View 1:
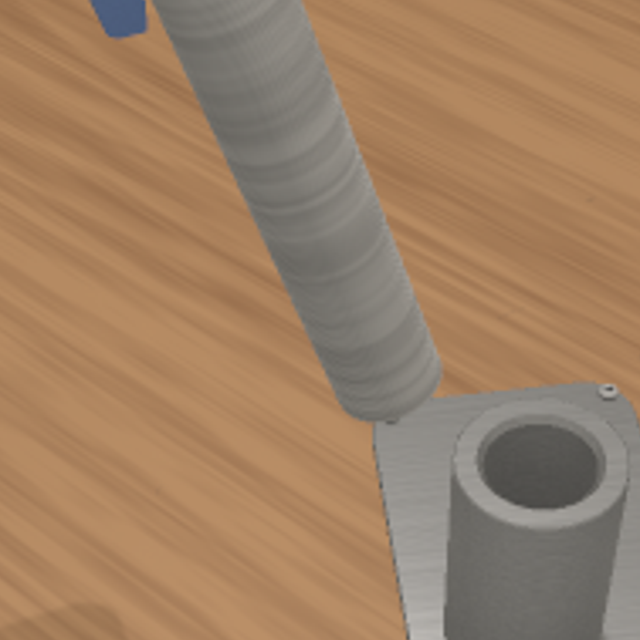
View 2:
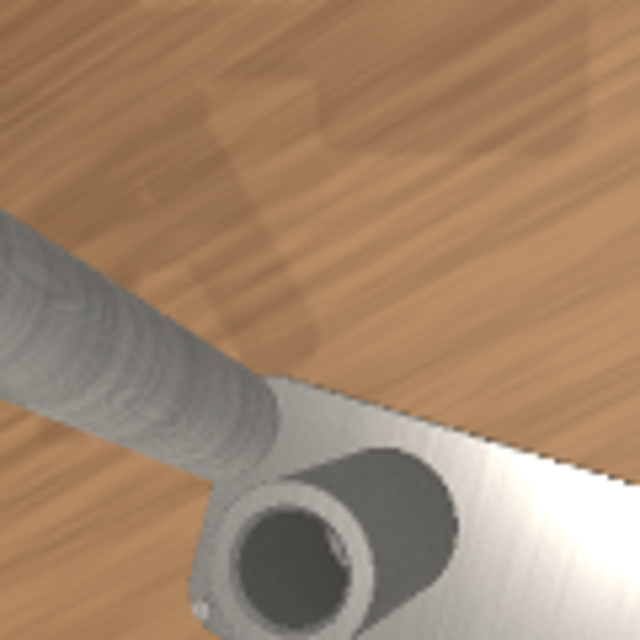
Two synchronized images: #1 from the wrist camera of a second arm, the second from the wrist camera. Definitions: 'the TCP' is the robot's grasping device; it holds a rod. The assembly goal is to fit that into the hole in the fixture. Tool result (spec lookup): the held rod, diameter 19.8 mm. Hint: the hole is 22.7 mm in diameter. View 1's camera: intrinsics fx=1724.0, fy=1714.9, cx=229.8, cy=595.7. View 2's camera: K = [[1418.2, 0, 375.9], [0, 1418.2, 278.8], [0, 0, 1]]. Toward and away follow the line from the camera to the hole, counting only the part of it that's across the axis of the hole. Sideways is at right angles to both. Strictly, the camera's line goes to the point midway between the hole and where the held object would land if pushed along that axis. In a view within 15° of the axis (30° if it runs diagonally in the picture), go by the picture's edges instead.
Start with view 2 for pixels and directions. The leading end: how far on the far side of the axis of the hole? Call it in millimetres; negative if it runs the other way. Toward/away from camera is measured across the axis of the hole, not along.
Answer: -13.6
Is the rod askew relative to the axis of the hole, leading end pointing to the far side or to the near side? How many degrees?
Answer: 10° to the far side
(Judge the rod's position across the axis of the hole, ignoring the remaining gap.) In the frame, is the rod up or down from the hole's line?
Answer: It's up from the line in the frame.
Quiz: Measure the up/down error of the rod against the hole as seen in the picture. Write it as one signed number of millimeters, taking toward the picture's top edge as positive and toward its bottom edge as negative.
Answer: +28.9 mm
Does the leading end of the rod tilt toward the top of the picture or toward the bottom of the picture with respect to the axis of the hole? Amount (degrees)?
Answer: 13° down
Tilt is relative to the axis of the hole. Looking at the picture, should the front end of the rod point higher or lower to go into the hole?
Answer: higher
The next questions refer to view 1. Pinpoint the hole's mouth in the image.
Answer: [541, 461]
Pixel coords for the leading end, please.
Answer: [389, 380]
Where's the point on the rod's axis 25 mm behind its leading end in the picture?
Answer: [348, 285]
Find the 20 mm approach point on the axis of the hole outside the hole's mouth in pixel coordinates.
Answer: [549, 391]
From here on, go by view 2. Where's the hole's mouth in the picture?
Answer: [288, 571]
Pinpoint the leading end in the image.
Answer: [224, 422]
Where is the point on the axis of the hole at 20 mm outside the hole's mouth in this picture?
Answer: [245, 592]
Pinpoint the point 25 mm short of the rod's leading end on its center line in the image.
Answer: [168, 394]
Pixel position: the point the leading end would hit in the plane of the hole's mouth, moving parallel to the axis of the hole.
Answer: [299, 405]
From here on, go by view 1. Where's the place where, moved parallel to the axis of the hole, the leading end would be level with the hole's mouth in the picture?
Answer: [388, 500]
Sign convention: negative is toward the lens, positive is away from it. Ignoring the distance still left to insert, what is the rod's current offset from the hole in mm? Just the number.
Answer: -12.3
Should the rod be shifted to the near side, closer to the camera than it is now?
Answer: No
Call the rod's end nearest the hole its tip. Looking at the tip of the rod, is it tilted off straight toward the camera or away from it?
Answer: Away
